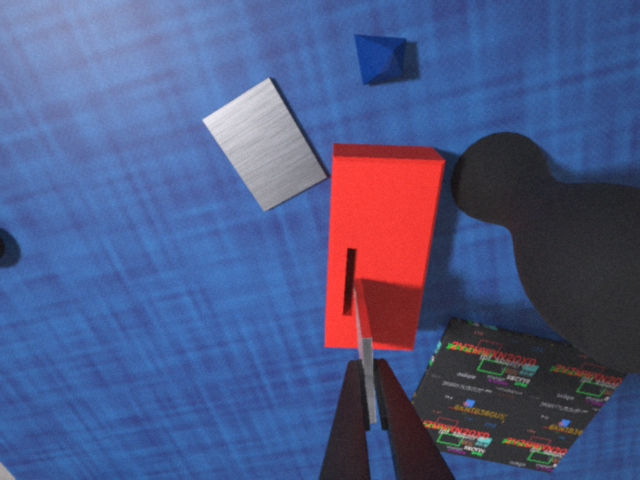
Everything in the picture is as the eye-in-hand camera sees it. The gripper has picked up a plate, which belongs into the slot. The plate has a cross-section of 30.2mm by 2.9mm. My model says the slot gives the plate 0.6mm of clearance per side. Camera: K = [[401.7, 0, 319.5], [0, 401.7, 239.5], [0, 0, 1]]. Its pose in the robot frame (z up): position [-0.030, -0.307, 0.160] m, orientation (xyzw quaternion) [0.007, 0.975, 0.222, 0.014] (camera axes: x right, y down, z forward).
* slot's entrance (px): (349, 283)
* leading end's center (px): (359, 313)
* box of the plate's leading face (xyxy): [353, 278, 364, 346]
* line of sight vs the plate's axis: 28°
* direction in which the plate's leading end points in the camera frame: [0.02, -0.30, 0.95]
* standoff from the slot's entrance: 3 mm
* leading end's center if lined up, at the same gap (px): (350, 288)
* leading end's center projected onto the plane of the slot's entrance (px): (358, 308)
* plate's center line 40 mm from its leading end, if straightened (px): (367, 390)

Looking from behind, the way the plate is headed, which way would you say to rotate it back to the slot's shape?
Clockwise.

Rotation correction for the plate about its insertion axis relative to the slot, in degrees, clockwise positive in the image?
+7

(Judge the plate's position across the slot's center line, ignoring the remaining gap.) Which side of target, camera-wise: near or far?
Far.

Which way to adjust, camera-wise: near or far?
Near.

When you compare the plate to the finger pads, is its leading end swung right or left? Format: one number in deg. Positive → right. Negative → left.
0

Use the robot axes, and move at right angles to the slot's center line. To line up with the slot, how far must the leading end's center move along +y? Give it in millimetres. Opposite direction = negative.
-12

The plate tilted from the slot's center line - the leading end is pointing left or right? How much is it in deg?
left, 1°

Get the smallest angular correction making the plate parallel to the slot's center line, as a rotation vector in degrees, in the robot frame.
[-8, 0, 0]

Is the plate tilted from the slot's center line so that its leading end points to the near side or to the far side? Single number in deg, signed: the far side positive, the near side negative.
8

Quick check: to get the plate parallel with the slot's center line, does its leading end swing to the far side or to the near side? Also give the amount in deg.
near side, 8°

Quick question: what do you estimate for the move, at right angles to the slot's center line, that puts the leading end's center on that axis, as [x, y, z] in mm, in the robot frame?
[3.9, -12.2, 0.0]

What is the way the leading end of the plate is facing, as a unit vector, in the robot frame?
[0.00, 0.14, -0.99]
